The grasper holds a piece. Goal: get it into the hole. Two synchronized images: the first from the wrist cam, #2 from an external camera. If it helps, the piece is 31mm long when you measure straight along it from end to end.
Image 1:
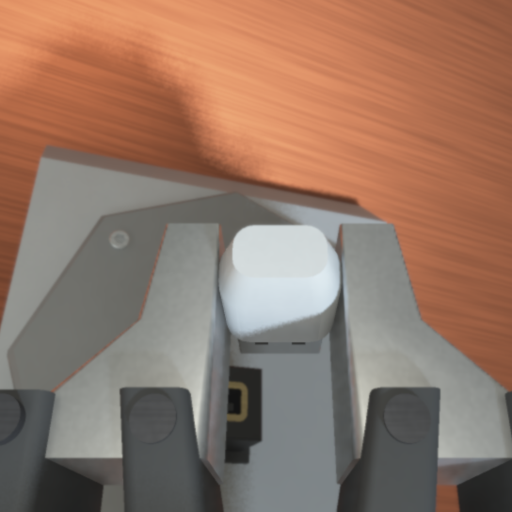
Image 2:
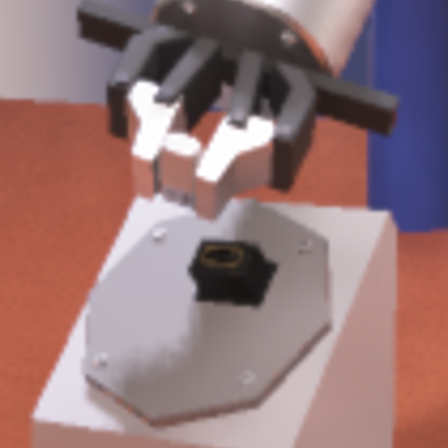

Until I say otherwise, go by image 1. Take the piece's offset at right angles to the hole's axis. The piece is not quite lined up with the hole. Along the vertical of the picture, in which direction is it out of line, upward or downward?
Upward
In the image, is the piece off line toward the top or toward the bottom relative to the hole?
Toward the top
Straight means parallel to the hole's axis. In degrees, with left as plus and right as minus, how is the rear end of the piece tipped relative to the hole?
+22°
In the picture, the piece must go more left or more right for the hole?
More left
